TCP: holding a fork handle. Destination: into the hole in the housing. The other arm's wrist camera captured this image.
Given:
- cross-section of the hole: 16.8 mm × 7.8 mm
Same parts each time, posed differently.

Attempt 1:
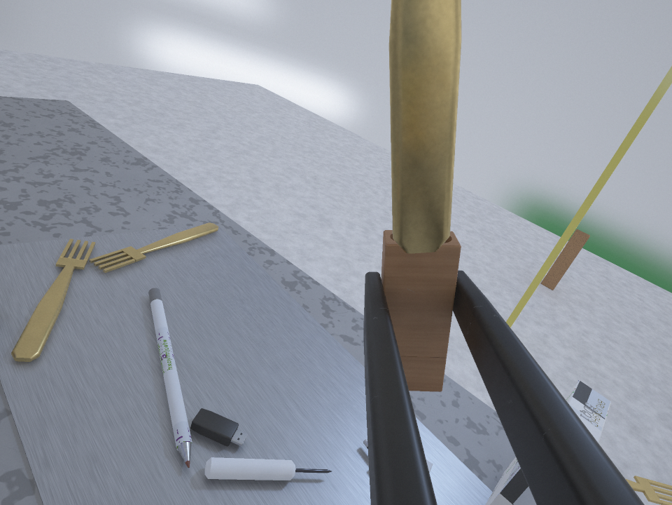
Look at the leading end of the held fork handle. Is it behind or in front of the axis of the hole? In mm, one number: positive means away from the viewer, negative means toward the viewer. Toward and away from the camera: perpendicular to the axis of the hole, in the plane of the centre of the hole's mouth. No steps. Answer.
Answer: -9.8

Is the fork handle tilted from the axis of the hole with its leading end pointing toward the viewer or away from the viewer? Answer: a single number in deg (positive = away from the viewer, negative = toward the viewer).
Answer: 7

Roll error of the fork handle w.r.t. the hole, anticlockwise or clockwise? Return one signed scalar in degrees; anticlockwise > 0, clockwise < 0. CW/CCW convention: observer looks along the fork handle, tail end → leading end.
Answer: 2

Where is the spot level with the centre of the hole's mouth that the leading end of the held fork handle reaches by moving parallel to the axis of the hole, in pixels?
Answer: (420, 251)

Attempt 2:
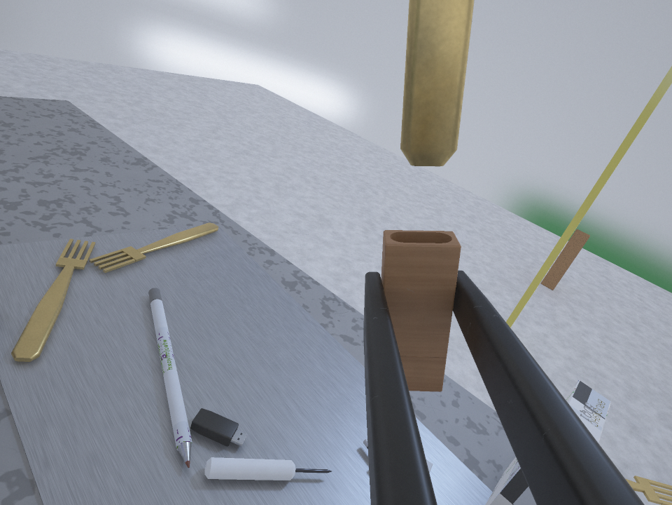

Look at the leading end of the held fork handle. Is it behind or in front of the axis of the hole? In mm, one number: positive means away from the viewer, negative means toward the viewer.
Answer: 0.0

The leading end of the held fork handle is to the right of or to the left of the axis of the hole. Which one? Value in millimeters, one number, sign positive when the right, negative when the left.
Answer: 0.0

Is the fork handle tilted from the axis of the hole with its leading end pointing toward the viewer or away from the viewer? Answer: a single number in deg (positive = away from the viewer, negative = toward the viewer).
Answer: 0

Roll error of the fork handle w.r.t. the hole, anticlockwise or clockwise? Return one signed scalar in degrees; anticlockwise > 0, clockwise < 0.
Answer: 0

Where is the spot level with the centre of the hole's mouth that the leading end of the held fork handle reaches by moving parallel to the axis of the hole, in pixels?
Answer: (420, 237)

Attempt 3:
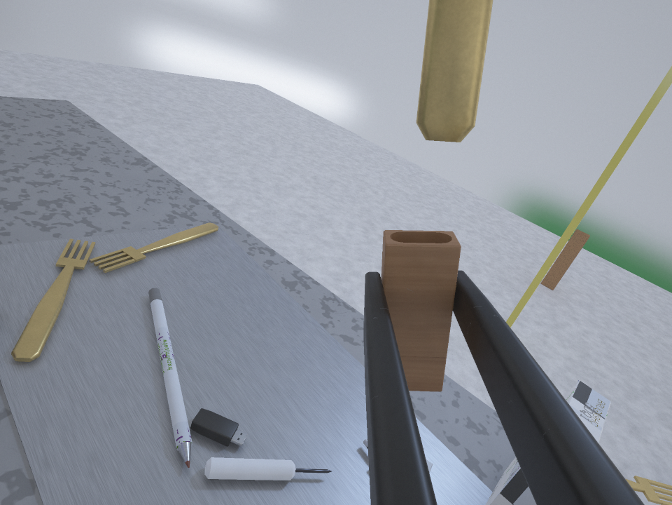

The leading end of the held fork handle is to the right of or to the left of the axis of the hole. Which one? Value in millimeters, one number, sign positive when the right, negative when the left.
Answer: 3.3

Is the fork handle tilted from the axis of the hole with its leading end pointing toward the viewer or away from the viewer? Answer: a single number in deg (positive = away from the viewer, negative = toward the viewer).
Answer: -9

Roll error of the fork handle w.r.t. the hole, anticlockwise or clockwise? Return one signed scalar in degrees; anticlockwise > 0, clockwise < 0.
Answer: -12

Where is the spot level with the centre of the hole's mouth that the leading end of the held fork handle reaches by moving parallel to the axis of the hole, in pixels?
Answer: (433, 238)

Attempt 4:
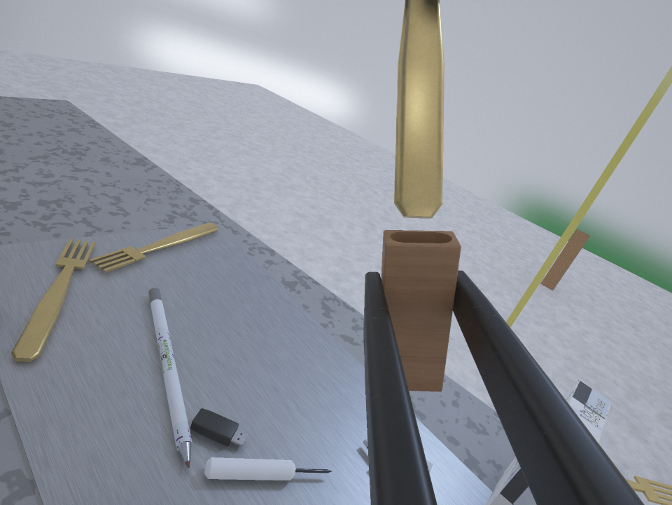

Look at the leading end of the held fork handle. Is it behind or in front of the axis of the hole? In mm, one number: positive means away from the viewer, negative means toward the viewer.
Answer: 8.9

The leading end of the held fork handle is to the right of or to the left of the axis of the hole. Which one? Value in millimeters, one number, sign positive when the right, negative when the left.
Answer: -1.3

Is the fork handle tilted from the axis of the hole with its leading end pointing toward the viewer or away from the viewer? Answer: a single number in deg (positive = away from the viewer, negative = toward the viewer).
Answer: -32

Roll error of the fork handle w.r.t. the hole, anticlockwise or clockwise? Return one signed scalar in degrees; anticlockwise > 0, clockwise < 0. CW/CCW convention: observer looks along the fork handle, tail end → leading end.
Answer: 1

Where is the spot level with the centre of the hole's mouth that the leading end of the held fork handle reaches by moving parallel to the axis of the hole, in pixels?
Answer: (417, 225)

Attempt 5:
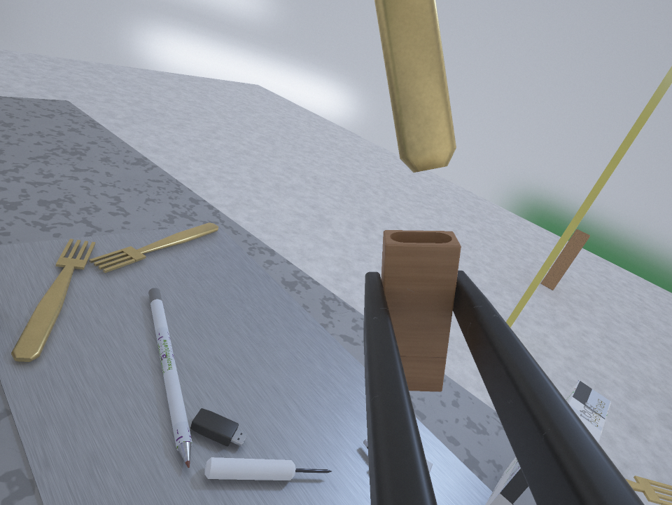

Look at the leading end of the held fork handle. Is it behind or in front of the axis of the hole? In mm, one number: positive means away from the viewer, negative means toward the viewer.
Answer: -1.4

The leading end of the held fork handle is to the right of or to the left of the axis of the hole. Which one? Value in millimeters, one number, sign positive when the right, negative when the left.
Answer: 0.9

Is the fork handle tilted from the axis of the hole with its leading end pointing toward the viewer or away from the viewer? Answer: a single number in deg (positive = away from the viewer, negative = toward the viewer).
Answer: -13

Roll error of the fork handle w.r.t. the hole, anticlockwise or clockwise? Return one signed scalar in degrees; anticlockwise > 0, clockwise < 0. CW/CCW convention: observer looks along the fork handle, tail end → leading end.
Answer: -1

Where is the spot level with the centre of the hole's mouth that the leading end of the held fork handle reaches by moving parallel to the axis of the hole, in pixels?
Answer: (423, 239)

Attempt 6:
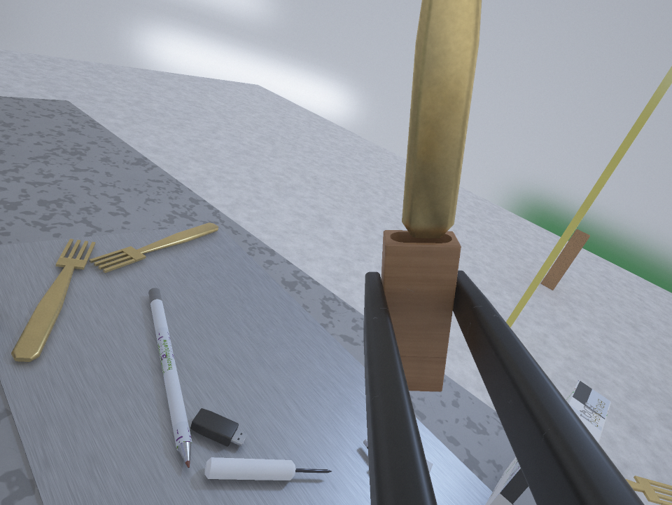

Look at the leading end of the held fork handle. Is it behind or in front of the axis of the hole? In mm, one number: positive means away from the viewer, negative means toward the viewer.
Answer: 0.9

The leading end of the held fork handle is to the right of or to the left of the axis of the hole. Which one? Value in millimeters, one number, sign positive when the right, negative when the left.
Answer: 1.5

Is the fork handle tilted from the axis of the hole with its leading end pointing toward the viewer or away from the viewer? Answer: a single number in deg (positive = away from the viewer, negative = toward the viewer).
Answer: 2

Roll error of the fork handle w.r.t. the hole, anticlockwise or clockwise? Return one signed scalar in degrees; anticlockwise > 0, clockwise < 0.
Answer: 0

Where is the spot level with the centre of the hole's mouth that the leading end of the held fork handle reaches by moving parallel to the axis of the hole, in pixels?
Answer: (426, 236)

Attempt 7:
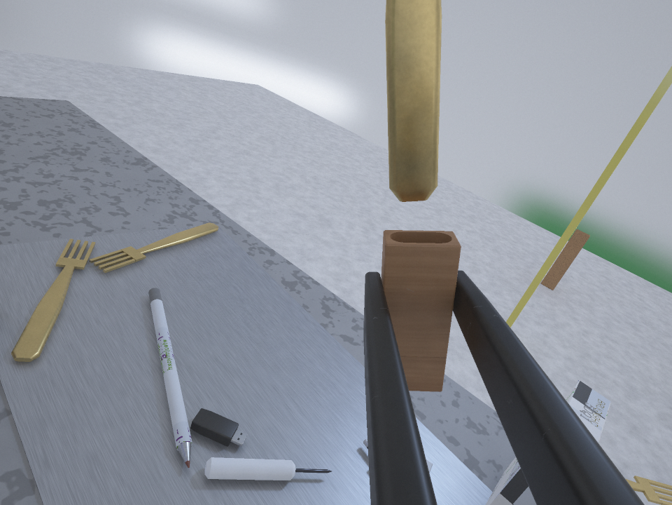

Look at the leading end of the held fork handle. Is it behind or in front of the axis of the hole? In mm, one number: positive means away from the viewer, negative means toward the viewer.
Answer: 13.6

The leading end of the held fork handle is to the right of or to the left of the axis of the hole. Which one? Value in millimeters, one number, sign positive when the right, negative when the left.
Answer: -2.9

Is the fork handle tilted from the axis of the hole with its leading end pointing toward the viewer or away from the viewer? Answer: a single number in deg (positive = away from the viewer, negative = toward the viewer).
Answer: 1

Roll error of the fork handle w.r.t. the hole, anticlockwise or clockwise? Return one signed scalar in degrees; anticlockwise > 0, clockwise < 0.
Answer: 1

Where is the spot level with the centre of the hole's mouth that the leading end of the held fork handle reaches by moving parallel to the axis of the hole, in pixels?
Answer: (411, 219)

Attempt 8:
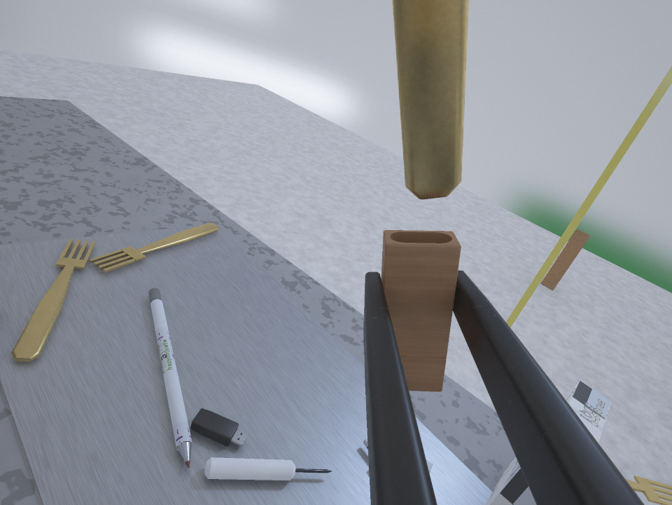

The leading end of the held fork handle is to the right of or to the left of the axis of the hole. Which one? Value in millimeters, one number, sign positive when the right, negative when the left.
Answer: 2.2

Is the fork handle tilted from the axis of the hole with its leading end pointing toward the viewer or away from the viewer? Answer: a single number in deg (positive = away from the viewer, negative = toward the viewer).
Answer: 21

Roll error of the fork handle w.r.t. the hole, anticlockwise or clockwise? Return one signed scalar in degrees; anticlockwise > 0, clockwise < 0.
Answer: -1

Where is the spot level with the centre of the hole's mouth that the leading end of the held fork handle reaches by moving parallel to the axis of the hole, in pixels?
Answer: (429, 237)
